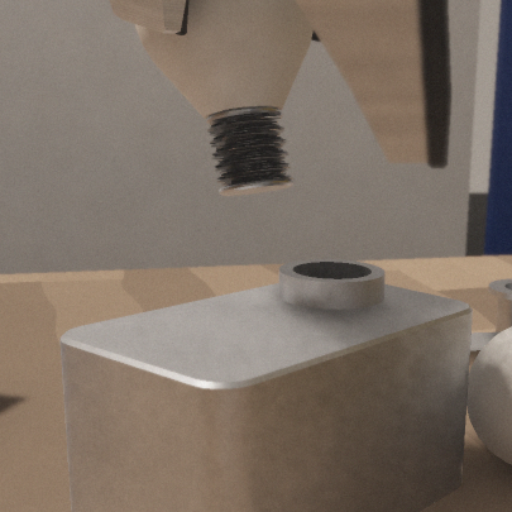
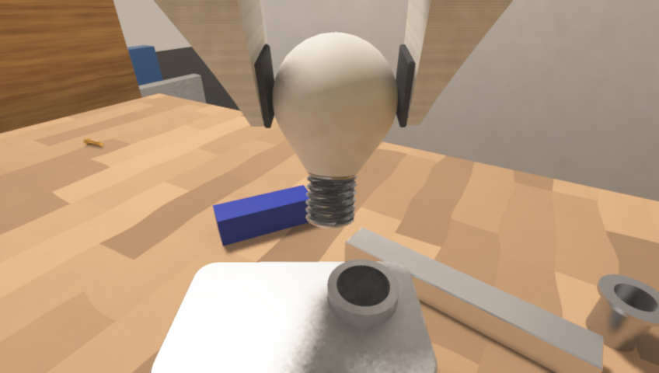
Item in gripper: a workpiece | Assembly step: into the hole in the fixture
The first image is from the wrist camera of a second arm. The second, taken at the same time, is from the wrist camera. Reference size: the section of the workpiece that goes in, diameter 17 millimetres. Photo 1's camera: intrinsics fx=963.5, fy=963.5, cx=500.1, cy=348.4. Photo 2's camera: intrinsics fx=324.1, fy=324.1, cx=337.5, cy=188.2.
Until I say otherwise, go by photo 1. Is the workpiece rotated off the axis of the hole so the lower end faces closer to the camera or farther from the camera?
closer
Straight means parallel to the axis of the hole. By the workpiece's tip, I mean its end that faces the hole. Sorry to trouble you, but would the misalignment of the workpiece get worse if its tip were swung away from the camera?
No
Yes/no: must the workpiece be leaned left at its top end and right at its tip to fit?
no
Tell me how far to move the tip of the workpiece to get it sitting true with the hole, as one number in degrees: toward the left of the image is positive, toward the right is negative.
10°
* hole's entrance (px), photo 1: (332, 270)
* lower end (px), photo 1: (257, 190)
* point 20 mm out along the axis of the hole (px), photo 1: (334, 183)
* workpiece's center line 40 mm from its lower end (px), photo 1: (224, 7)
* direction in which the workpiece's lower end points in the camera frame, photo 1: [0.15, 0.98, 0.11]
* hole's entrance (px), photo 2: (363, 284)
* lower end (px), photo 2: (330, 219)
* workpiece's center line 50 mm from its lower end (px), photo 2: (336, 63)
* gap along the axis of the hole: 17.6 mm
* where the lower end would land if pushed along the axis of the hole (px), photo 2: (329, 258)
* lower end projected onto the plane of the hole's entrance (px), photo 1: (257, 267)
